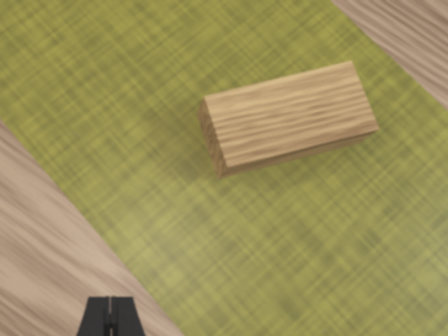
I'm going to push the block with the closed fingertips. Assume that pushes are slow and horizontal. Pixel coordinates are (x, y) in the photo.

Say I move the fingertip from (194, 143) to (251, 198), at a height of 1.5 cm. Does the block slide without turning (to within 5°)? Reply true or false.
false
